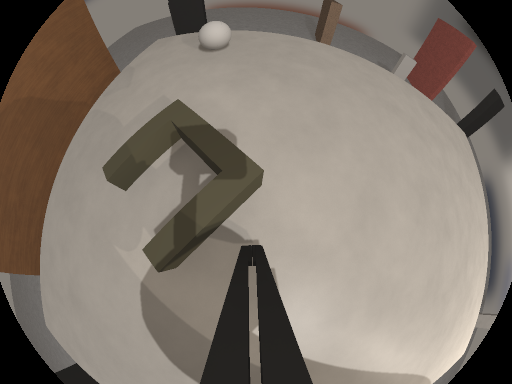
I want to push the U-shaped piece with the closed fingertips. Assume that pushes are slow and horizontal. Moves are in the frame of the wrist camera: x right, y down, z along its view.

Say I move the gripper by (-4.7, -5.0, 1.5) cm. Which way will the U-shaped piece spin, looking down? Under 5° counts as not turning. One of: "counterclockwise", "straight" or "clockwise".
straight
